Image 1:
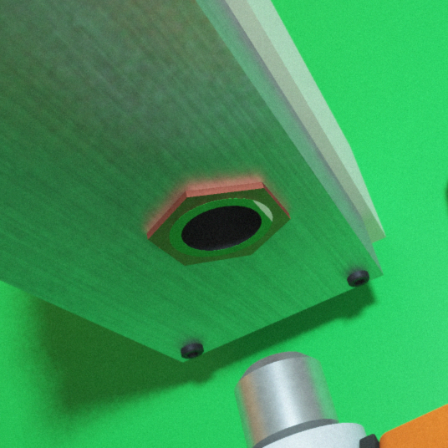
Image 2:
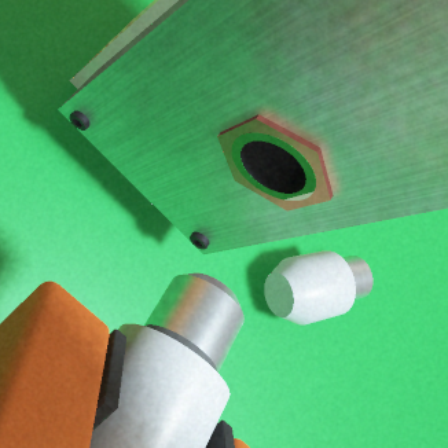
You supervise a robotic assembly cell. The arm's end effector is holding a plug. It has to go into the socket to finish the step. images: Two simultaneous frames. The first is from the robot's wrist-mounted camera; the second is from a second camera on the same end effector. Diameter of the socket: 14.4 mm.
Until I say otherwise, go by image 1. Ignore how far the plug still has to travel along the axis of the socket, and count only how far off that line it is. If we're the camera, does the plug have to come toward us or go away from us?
away from us
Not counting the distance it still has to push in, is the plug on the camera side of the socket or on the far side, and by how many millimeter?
On the camera side, 0.9 mm.
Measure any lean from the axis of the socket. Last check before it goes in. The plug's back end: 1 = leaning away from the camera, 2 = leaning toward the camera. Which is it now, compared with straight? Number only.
2
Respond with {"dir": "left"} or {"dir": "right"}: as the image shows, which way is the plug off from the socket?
{"dir": "right"}
